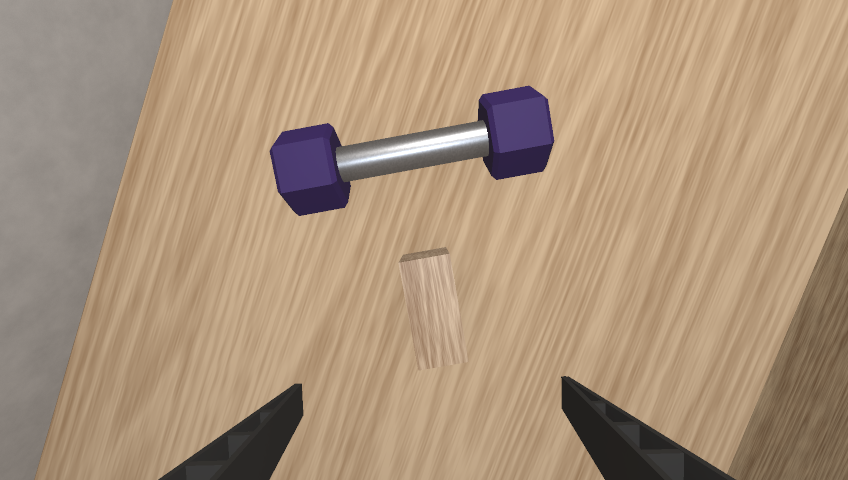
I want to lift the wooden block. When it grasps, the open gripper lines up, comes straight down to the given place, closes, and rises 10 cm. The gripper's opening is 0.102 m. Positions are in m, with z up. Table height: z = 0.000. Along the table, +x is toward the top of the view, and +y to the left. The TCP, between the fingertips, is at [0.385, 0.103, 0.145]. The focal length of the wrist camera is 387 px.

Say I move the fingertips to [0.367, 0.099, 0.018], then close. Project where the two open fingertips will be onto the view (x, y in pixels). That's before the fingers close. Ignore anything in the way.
[364, 338] and [504, 334]

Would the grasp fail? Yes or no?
No
